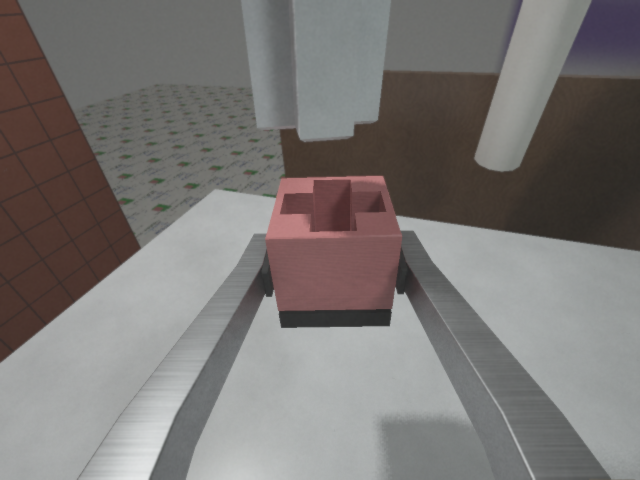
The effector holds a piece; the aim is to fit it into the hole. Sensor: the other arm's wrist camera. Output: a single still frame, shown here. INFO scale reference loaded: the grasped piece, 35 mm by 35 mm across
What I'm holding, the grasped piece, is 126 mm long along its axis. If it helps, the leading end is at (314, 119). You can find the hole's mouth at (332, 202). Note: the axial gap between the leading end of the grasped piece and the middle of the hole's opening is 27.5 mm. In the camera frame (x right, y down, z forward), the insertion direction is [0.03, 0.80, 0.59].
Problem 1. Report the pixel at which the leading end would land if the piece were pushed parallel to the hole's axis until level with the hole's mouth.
(318, 199)
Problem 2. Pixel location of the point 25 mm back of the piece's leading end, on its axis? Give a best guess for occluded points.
(313, 20)
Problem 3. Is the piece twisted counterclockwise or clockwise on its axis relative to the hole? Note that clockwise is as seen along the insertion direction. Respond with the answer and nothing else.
Counterclockwise
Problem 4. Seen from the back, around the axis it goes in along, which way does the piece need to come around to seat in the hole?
Clockwise
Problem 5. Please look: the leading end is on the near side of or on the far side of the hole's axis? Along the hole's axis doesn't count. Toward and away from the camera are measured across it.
Far side
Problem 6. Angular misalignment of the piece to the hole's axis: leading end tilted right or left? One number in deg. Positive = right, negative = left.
-2
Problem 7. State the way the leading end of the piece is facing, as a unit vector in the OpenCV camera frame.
[-0.01, 0.78, 0.63]
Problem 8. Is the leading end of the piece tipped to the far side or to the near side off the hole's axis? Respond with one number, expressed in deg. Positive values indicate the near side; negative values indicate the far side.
-2
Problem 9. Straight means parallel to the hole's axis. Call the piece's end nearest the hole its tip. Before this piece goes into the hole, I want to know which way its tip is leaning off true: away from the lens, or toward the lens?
Away from the lens
